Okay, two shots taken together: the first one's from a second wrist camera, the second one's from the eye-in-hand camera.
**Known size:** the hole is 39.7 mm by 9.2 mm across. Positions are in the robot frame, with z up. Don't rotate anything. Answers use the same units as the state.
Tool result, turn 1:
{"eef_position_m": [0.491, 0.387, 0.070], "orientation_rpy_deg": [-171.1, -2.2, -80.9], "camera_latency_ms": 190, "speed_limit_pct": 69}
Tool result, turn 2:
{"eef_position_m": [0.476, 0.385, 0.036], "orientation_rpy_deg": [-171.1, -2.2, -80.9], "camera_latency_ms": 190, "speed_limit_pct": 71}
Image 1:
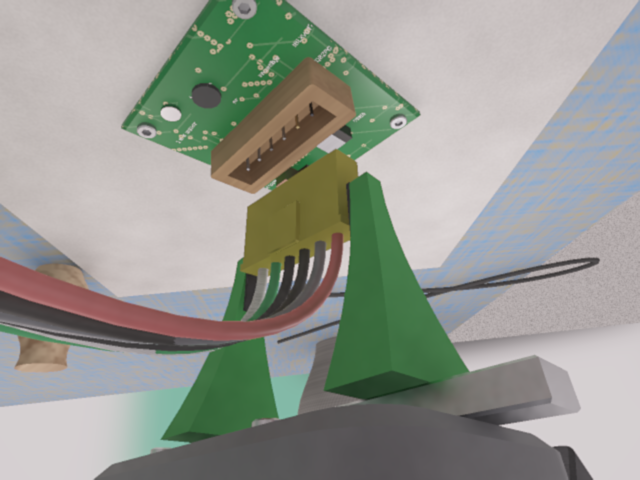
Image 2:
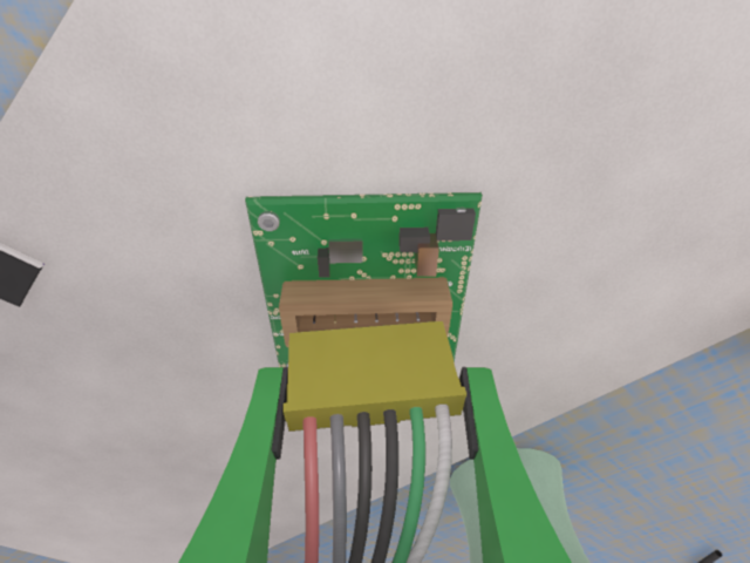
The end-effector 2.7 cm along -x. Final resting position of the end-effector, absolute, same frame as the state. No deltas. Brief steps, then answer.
Now at [0.476, 0.385, 0.036]
Move by [-0.027, 0.000, 0.000]
x: 0.476 - 0.027 = 0.449
y: 0.385 + 0.000 = 0.385
z: 0.036 + 0.000 = 0.036
Final answer: [0.449, 0.385, 0.036]

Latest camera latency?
190 ms

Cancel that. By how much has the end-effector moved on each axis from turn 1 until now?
[-0.015, -0.002, -0.034]
